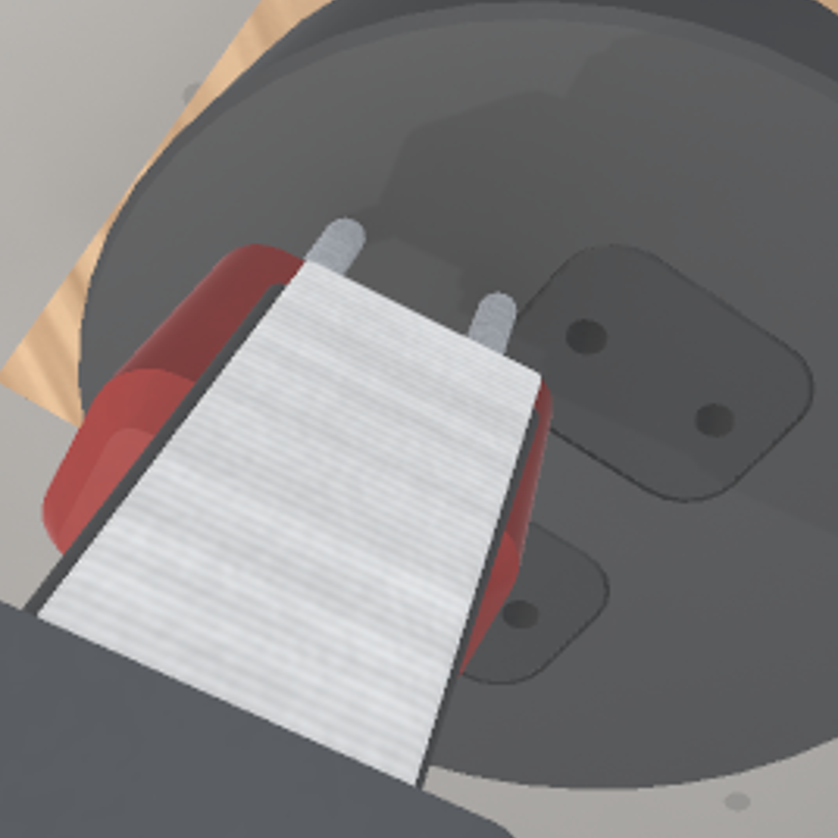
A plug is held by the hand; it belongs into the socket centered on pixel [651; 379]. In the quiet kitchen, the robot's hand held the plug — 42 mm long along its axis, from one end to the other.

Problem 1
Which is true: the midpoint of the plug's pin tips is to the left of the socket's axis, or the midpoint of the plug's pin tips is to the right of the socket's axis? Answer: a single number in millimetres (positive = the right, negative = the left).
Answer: -29

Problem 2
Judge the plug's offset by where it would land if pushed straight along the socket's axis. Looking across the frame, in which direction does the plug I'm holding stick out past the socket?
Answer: To the left.

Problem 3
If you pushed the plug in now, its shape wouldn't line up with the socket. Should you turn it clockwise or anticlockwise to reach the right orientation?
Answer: Turn it clockwise.

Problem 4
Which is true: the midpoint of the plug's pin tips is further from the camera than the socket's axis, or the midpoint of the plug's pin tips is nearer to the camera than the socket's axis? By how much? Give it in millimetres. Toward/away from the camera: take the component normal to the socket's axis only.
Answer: Nearer, 7 mm

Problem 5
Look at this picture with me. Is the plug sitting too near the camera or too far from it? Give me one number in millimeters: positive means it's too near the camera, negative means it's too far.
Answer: +7 mm

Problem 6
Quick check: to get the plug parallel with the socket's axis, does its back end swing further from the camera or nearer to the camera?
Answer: Further

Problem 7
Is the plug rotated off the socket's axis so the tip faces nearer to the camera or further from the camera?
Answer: Further
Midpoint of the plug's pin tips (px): [423, 271]
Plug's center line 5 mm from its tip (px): [411, 295]
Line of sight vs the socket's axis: 43°

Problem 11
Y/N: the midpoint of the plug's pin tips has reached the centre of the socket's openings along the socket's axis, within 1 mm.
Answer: Yes
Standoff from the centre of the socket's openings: 1 mm
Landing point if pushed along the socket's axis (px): [425, 268]
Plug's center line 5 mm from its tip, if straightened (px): [408, 301]
